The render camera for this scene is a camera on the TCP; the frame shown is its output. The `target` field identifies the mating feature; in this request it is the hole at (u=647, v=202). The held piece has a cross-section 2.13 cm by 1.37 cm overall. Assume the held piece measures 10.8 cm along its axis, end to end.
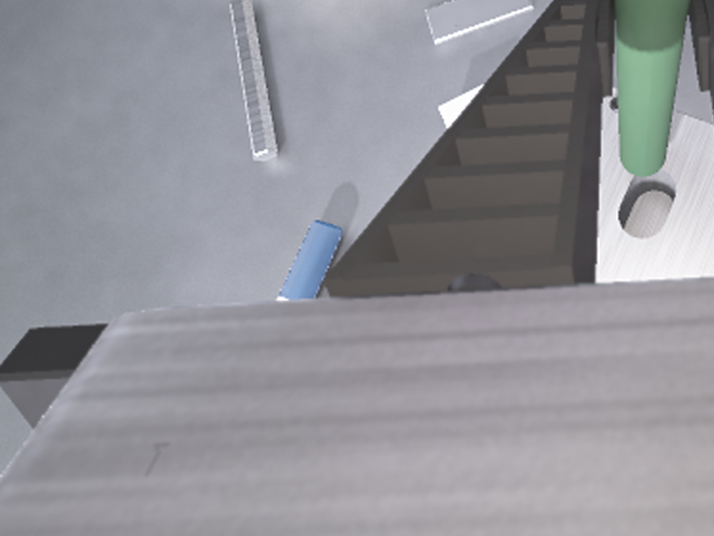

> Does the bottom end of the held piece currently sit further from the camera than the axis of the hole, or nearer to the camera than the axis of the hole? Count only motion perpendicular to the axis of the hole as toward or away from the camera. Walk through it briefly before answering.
Bottom at (642, 141), hole at (647, 202)
Gap along the axis ≈ 7.3 mm
Pushed straight in, it lands at (643, 149)
Its miss has a component of 52.5 px further from the camera
Scale that way ≈ 3.26 px/mm
Offset = 52.5 / 3.26 = 16.1 mm
Final answer: further

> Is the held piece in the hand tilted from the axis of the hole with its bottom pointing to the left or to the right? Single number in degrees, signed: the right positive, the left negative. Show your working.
Bottom at (642, 141)
50 mm back along its center line: (645, 73)
If it were straight, that would be at (634, 68)
The difference has a component of 11.2 px to the right
At about 4.23 px/mm, that's 11.2 / 4.23 = 2.6 mm
Its upper end leans asin(2.6 / 50) = 3° that way, so its bottom points to the left
Final answer: -3

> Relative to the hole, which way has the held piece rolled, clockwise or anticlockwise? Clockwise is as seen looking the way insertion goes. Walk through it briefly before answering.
Across its bottom, its midline runs from (619, 142) to (665, 140)
Matched to the hole, that would run from (620, 132) to (663, 150)
So it's rolled about 25° anticlockwise
Final answer: anticlockwise
